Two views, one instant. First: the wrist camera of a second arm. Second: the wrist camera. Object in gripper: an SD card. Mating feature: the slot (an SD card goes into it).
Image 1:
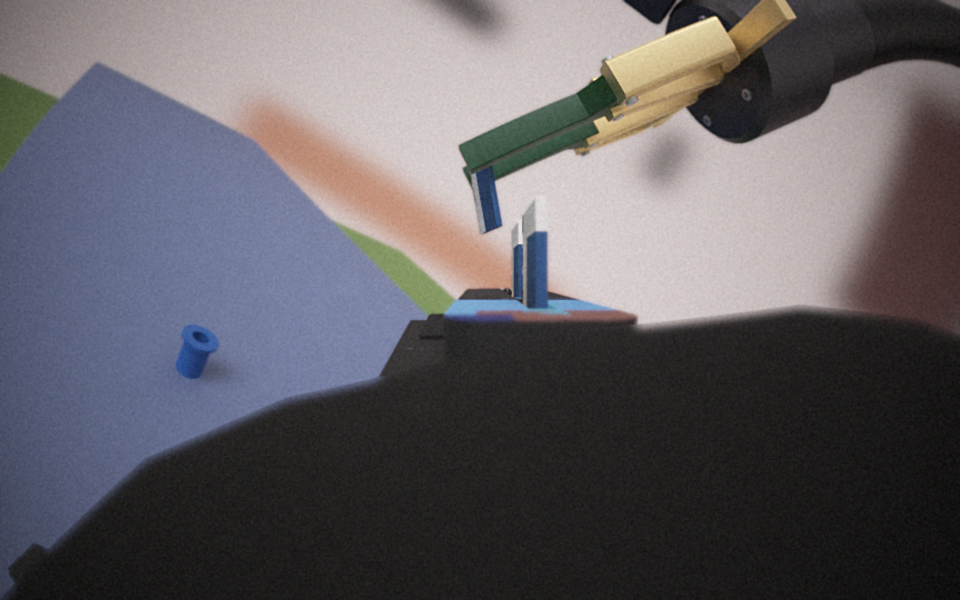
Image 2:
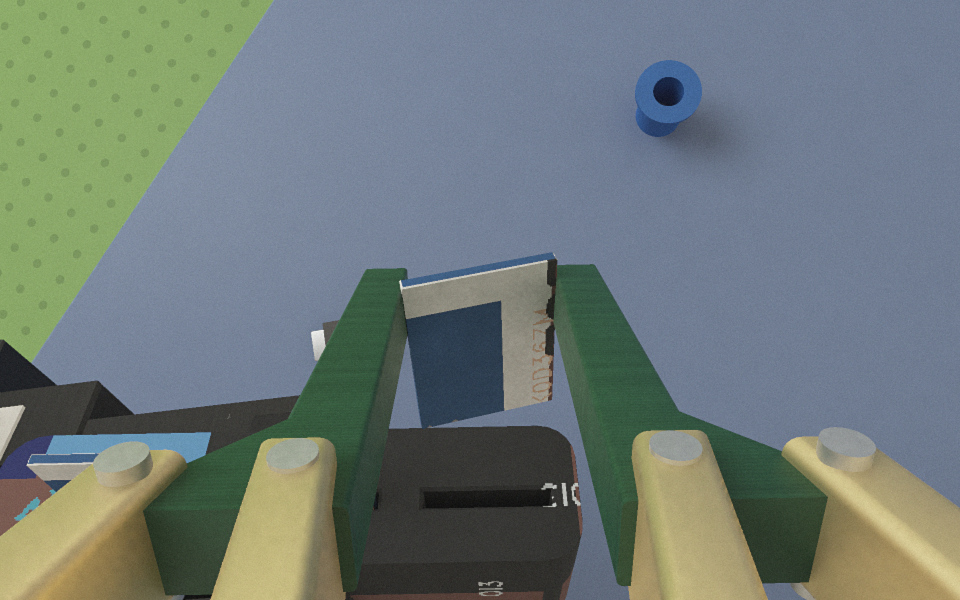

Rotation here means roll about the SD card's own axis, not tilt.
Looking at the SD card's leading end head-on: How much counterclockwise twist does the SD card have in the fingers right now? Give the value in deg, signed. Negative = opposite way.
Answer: -14
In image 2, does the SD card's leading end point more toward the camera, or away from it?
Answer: Away
